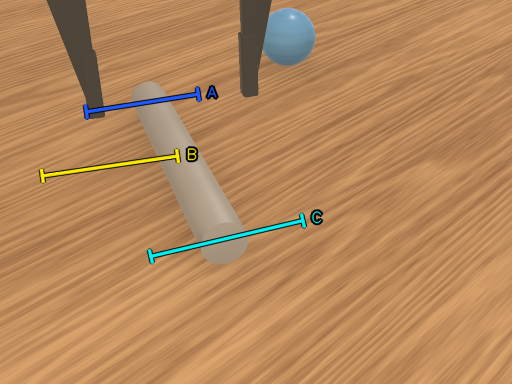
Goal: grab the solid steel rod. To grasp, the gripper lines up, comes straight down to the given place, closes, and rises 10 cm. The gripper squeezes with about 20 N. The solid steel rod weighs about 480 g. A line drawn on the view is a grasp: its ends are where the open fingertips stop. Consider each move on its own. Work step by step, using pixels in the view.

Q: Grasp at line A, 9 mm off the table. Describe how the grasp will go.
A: Open fingertips: (86, 111) and (198, 94)
Way in: clear.
The fingers overlap it by 12 mm from their tips.
Width at the pads: 21 mm
Once gripped, the pads press on it head-on.
Weight: about 480 g
Center of mass: (179, 156), 83 mm horizontally from the middle of where it's gripped
That's more twist than the pads can resist.
Answer: It swings in the fingers, since they grip too far from its center of mass.

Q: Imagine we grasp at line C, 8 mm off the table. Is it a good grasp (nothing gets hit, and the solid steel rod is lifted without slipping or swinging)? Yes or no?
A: Open fingertips: (150, 256) and (302, 220)
Way in: clear.
The fingers overlap it by 13 mm from their tips.
Width at the pads: 21 mm
Once gripped, the pads press on it head-on.
Weight: about 480 g
Center of mass: (179, 156), 80 mm horizontally from the middle of where it's gripped
That's more twist than the pads can resist.
Answer: No
